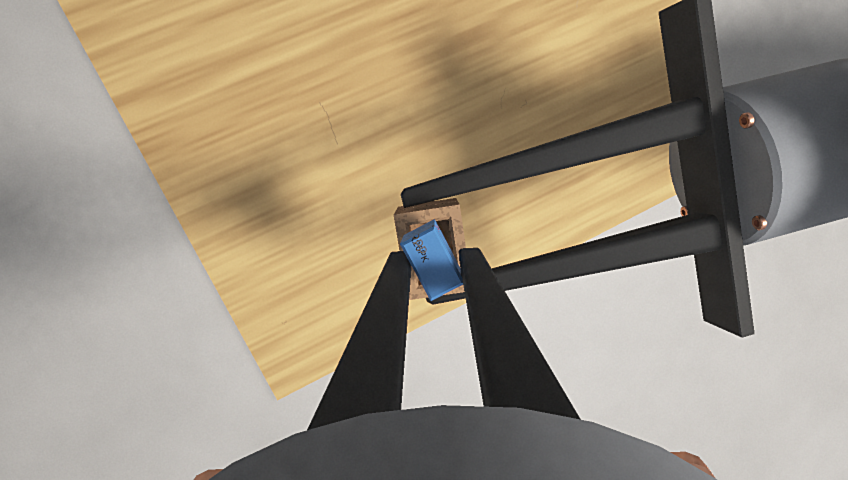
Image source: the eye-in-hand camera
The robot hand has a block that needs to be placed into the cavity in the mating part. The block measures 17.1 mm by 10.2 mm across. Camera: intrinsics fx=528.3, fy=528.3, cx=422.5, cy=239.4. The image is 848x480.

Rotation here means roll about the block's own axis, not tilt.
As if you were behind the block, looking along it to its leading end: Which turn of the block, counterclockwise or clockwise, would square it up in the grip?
clockwise
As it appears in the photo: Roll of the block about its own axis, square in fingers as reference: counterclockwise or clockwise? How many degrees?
25 degrees counterclockwise
